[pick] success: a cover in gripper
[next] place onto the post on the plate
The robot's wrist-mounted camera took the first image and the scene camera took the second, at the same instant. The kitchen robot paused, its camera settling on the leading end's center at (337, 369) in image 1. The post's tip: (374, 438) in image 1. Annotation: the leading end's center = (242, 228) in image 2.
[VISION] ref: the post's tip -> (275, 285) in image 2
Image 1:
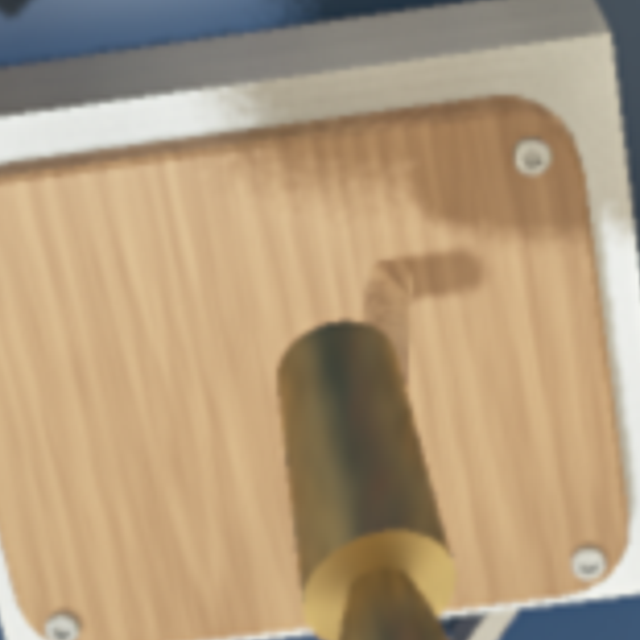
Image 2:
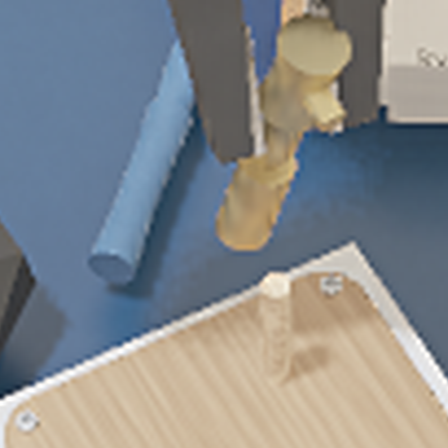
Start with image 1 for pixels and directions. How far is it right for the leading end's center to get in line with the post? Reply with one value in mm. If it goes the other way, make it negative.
3.8

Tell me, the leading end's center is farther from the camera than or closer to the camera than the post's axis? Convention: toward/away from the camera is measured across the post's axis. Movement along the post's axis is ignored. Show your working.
Image 1: leading end at (337, 369), post at (374, 438)
Image 2: leading end at (242, 228), post at (275, 285)
Let g be the gap along the axis, d the offset away from image 1's camera, and s the offset to the right in image 1
s ≈ -3.8 mm
In image 1 it looks -4.8 mm out along the axis: 0.58 g + 0.81 d + 0.02 s = -4.8
In image 2 it looks 10.3 mm out along the axis: 0.59 g - 0.8 d + 0.14 s = 10.3
Solving: g = 5.3 mm, d = -9.6 mm
So: Closer

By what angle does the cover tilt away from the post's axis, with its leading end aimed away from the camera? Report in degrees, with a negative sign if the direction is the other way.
-6

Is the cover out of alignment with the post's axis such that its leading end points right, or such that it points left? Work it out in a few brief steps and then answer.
Leading end at (337, 369)
20 mm back along its center line: (377, 576)
If it were straight, that would be at (308, 549)
The difference has a component of 71.1 px right
At about 15.51 px/mm, that's 71.1 / 15.51 = 4.6 mm
Its rear end leans asin(4.6 / 20) = 13° that way, so its leading end points left
So: Left

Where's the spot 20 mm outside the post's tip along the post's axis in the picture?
(357, 618)

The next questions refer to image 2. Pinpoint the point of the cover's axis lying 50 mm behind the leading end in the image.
(305, 65)

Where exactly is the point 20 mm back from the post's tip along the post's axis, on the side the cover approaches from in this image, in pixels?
(272, 217)

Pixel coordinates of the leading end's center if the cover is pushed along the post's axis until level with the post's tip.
(243, 246)

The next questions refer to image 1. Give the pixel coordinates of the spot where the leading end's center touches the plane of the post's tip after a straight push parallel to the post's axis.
(343, 333)
